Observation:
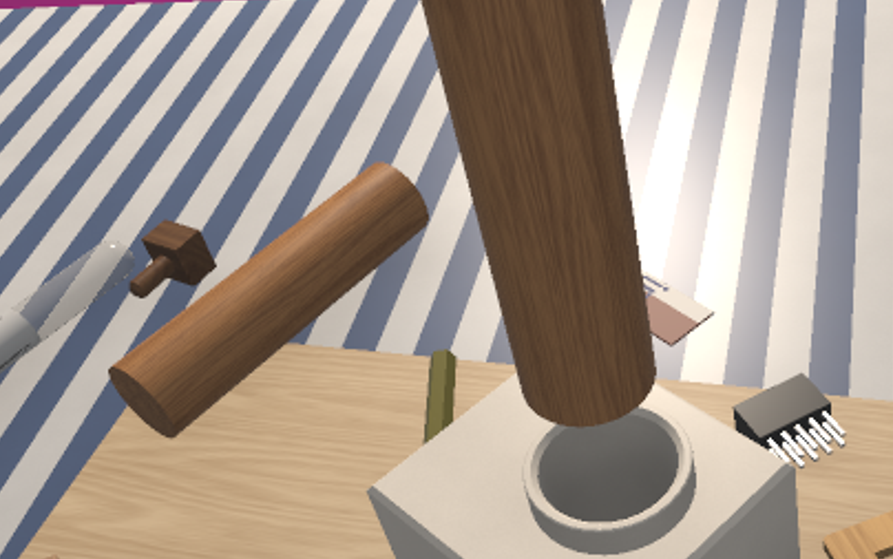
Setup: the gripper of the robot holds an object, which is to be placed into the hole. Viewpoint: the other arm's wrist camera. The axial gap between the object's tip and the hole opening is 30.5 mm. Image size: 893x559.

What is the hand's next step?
It's lined up and straight, so slide it straight in.

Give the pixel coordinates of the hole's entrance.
(607, 461)

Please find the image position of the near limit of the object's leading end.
(599, 424)

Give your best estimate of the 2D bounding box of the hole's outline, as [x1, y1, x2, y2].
[536, 408, 677, 518]

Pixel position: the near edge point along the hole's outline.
(619, 516)

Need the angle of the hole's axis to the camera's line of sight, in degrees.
41.2°

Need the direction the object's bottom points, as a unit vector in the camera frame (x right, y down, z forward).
[0.11, 0.71, 0.69]

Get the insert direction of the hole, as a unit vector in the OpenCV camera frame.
[0.12, 0.71, 0.69]

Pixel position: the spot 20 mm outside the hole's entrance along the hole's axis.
(595, 407)

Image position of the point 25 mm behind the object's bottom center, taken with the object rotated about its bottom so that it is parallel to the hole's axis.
(571, 297)

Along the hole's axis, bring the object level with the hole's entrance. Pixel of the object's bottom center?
(606, 460)
